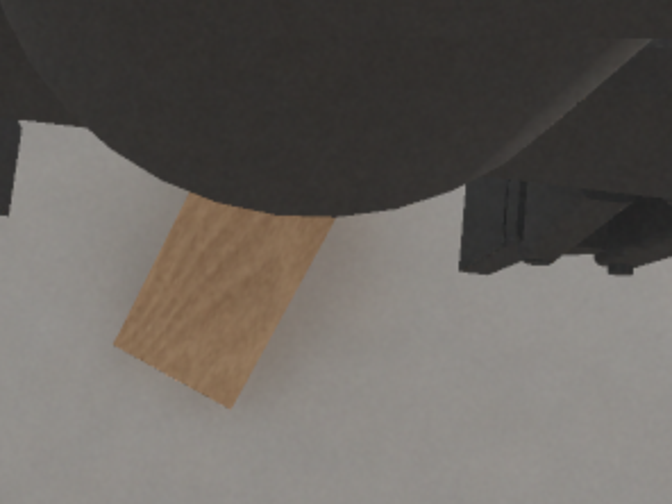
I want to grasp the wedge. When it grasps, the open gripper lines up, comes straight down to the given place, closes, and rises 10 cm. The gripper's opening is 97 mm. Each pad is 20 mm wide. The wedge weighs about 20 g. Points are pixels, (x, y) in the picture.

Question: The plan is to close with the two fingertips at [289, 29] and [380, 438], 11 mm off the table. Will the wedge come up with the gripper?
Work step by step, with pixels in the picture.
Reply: Way in: clear.
The fingers overlap it by 21 mm from their tips.
They meet a corner or a slope.
That's too steep for friction to hold.
Answer: No
